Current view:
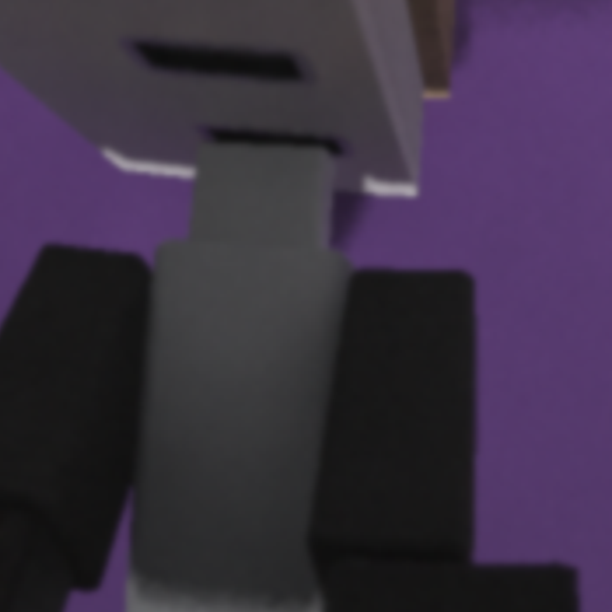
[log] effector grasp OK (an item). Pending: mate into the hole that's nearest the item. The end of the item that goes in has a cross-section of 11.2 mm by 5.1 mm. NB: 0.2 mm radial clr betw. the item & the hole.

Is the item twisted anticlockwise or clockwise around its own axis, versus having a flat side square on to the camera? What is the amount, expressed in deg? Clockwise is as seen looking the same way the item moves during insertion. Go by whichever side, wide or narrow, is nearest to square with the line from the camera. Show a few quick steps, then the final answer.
Across its leading end, its midline runs from (204, 149) to (330, 155)
Square to the camera, that would run from (202, 145) to (331, 159)
So it's rolled about 14° anticlockwise
Answer: Anticlockwise, 14 degrees

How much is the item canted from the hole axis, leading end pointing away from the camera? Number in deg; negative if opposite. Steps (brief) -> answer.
If it were straight, the item would be seen about 76° from end-on
It's seen about 73° from end-on
Its tail end leans 76 - 73 = 3° nearer to the camera, so its leading end points further from the camera
Answer: 3

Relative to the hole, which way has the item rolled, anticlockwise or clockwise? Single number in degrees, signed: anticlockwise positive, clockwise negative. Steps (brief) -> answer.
Across its leading end, its midline runs from (204, 149) to (330, 155)
Matched to the hole, that would run from (204, 149) to (330, 155)
So it's rolled about 0°
Answer: 0

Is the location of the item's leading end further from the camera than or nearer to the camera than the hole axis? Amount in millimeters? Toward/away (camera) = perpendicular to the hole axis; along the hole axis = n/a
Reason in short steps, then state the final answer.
Leading end at (266, 153), hole at (275, 141)
Gap along the axis ≈ 1.5 mm
Pushed straight in, it lands at (268, 136)
Its miss has a component of 4.1 px nearer to the camera
Scale that way ≈ 2.9 px/mm
Offset = 4.1 / 2.9 = 1.4 mm
Answer: Nearer, 1.4 mm
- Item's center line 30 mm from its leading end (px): (241, 501)
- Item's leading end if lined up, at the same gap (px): (273, 157)
